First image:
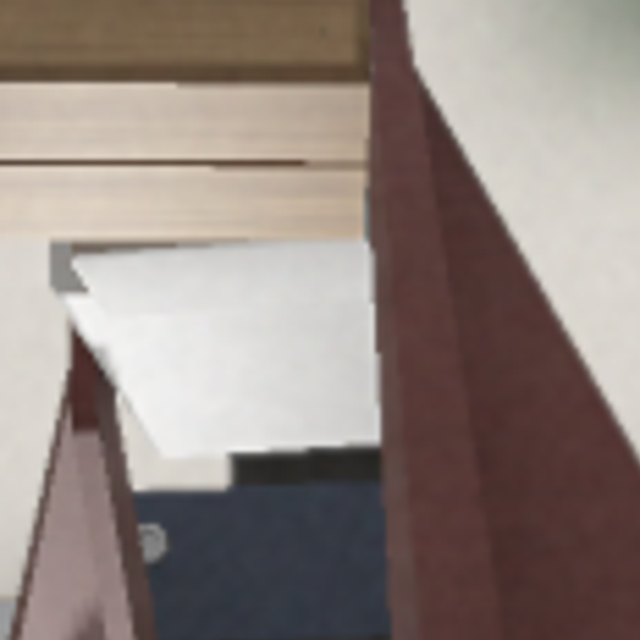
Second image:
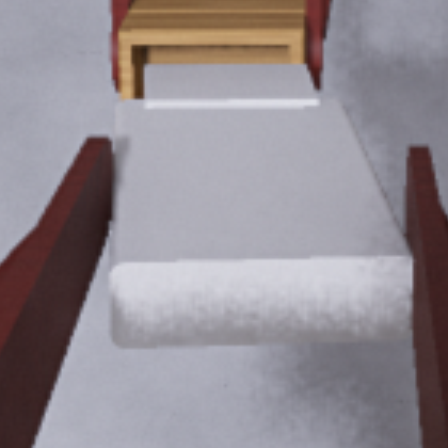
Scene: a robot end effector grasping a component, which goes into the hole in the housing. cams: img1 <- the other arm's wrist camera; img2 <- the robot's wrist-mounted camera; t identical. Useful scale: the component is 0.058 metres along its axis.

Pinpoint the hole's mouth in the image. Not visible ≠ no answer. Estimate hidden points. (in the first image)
(180, 142)
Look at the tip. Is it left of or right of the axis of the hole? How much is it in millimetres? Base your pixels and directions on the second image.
2.1 mm right
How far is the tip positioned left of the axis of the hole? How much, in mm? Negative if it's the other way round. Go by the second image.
-2.1
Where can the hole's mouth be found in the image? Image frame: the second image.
(211, 83)
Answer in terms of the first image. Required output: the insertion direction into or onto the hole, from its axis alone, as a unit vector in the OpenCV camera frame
[0.02, -0.44, -0.90]
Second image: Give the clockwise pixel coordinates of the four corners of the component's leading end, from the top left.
(147, 64), (301, 63), (299, 136), (147, 138)
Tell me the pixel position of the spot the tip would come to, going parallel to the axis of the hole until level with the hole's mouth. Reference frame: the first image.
(211, 136)
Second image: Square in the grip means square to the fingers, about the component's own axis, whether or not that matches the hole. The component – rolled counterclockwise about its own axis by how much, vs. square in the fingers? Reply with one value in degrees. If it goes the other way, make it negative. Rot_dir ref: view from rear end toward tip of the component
0
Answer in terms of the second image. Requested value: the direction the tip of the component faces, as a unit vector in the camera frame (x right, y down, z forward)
[-0.15, -0.36, 0.92]
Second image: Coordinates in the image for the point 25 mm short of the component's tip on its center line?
(239, 174)
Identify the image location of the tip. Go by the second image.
(224, 101)
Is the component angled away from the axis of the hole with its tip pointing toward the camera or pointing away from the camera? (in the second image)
toward
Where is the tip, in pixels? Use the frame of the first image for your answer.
(214, 175)
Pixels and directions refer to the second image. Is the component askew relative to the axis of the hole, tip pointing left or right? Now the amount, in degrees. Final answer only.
8 deg left
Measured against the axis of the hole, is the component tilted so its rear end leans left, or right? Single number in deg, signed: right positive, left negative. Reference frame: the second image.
8
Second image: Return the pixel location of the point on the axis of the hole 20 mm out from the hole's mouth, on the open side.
(199, 127)
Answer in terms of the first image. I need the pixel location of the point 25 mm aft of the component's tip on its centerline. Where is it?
(266, 282)
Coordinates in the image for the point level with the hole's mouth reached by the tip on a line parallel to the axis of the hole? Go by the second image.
(227, 87)
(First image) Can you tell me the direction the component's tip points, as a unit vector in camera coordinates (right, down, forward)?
[-0.12, -0.37, -0.92]
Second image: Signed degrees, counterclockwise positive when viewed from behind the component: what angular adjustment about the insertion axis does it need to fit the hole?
+2
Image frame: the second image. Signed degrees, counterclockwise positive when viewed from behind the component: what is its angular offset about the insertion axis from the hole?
-2
